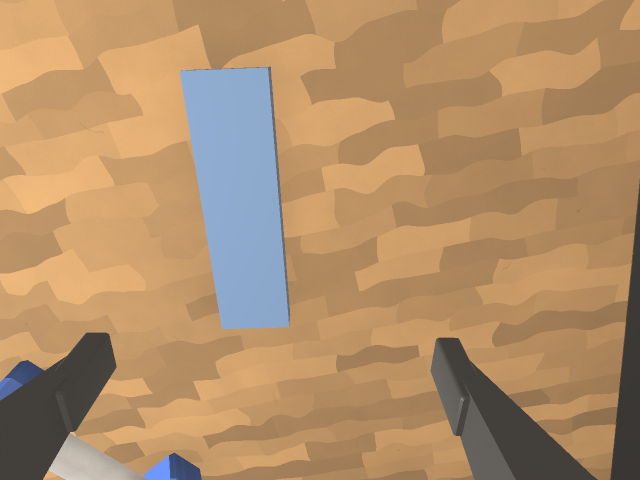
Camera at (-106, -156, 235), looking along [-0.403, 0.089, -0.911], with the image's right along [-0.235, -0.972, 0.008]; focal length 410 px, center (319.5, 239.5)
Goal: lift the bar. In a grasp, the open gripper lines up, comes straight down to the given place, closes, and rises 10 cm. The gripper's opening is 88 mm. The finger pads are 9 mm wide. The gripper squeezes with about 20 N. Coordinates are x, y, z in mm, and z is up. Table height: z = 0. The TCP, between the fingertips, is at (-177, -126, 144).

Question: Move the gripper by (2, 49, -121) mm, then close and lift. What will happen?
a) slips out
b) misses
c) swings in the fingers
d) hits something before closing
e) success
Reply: b

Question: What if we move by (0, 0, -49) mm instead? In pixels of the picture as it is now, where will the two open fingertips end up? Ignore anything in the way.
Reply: (171, 266) and (399, 270)
